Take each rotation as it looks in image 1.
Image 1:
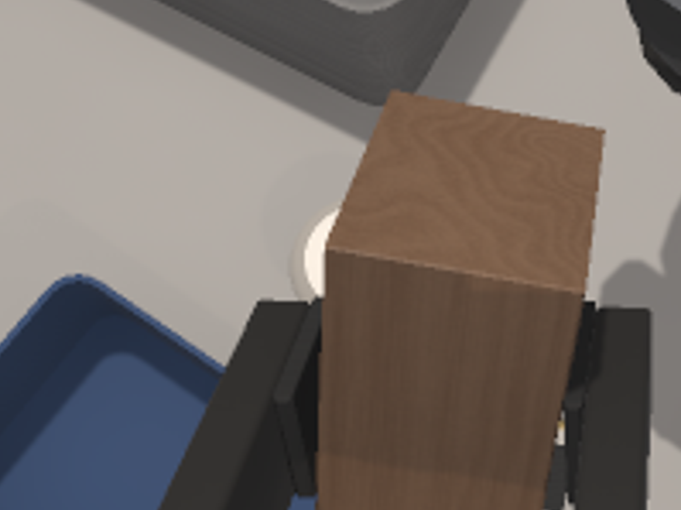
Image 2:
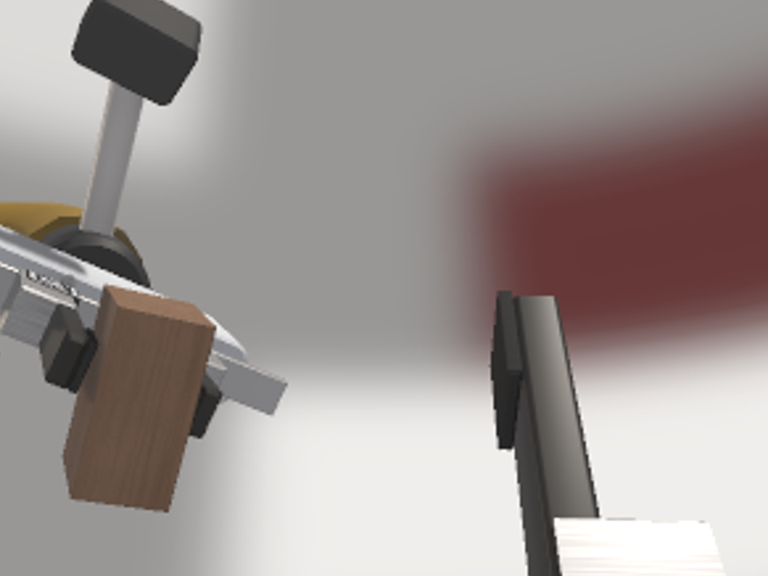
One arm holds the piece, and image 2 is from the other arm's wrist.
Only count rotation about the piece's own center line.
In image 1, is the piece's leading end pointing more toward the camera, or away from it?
Away
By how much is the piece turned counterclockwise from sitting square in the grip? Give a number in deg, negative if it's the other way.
-11
